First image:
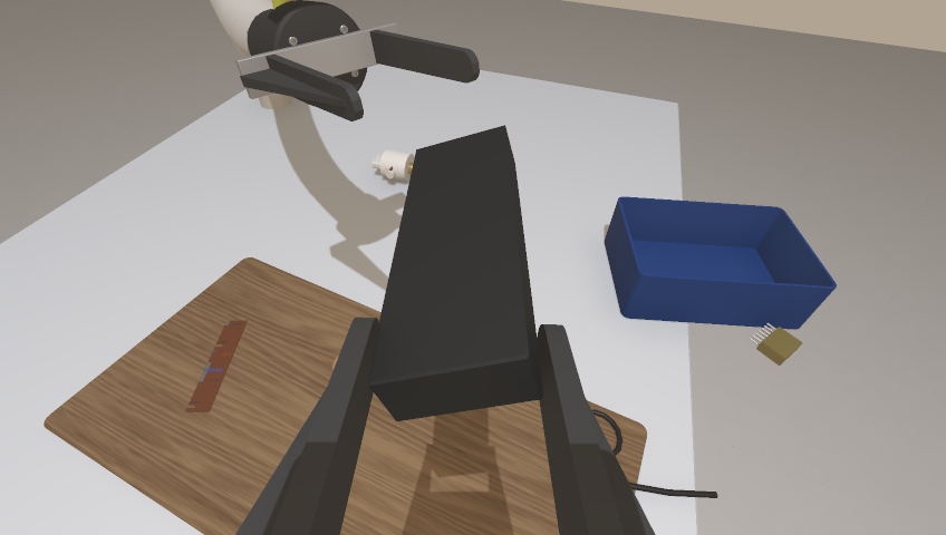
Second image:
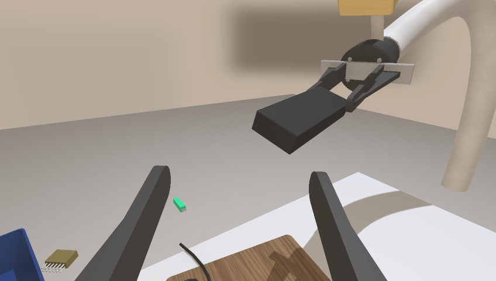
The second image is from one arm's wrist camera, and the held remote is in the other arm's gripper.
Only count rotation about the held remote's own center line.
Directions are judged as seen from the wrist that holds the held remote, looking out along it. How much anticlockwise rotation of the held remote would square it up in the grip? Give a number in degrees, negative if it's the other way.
-19.2
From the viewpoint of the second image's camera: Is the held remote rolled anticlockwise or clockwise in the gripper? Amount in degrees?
19.2° clockwise
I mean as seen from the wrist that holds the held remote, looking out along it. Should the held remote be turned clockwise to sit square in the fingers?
Yes
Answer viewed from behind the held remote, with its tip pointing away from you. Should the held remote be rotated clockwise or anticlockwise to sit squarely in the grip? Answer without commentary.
Clockwise
